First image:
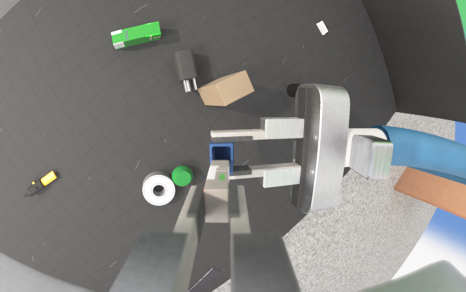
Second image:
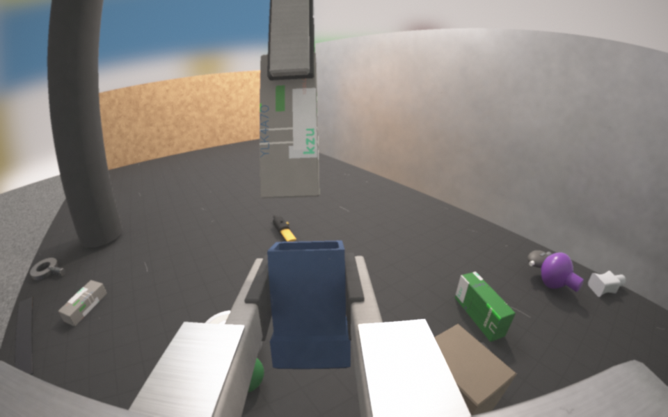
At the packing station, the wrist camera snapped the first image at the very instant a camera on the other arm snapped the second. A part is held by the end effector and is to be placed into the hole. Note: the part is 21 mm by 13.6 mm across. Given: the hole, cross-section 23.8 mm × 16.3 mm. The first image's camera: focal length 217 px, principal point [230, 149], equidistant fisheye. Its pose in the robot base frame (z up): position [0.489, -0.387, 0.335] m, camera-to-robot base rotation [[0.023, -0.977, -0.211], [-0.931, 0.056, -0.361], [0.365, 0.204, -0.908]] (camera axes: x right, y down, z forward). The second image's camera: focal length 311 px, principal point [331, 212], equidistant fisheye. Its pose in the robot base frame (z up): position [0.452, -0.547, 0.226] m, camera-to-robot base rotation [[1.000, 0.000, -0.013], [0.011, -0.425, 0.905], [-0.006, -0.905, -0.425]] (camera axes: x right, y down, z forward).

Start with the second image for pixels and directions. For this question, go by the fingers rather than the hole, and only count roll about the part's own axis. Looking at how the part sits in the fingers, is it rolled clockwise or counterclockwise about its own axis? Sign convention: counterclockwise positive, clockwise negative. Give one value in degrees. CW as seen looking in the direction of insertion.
0

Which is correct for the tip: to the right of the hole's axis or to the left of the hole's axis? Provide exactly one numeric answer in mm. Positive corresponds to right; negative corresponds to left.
-5.3

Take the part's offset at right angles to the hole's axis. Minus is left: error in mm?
-5.3 mm

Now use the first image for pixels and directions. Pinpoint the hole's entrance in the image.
[221, 159]

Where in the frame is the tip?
[220, 172]

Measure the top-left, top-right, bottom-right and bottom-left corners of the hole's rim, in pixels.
[211, 146], [230, 146], [230, 172], [212, 172]

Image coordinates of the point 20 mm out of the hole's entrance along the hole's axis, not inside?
[220, 167]

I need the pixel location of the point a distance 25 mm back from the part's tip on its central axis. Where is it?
[219, 185]

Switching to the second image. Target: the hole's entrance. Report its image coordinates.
[307, 245]

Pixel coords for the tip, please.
[291, 197]

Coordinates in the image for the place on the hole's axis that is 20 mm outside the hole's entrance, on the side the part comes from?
[305, 192]

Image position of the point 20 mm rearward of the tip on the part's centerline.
[290, 144]

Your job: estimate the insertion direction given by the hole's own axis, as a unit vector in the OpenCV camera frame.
[0.03, 1.00, 0.07]

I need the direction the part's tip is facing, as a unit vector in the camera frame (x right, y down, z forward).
[0.03, 1.00, 0.07]

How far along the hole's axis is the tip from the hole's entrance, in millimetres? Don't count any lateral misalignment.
18.4 mm

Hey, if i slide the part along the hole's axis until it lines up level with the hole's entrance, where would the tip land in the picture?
[293, 245]

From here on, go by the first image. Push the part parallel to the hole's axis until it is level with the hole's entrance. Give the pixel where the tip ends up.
[221, 165]
